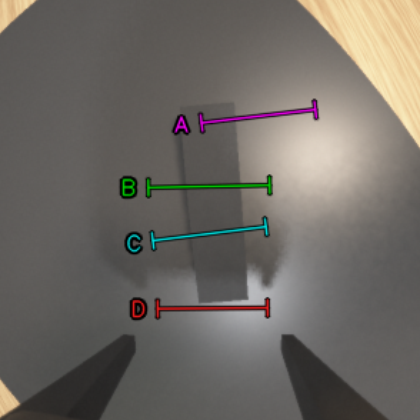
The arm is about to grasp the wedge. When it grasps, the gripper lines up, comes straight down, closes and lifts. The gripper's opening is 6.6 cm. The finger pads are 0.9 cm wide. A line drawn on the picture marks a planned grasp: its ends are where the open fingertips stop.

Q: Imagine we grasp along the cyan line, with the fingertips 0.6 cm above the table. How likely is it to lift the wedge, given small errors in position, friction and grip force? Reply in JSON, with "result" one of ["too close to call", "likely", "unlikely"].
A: {"result": "likely"}
